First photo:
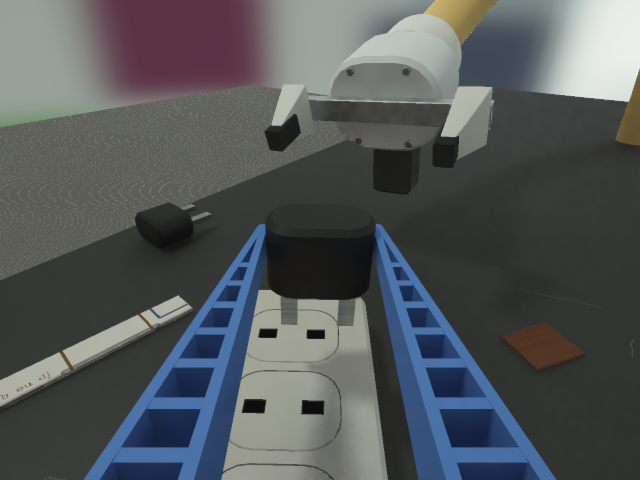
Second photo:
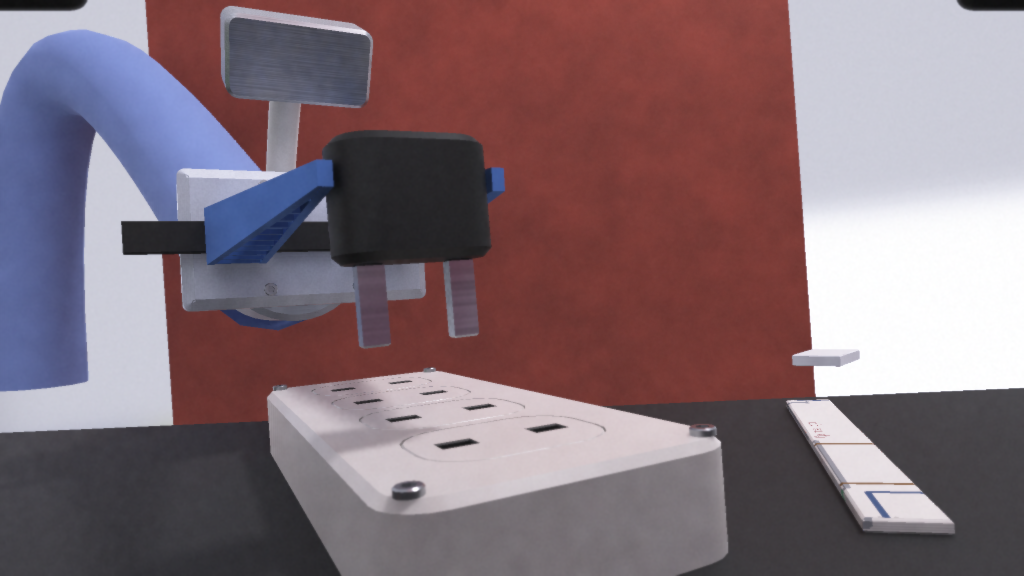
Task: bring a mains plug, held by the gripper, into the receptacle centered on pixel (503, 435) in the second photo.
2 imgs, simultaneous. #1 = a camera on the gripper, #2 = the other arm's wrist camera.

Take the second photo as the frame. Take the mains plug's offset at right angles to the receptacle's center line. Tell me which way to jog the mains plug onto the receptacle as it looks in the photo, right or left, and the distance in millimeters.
Right, 17.1 millimeters

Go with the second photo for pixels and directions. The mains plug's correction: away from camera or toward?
Toward the camera.
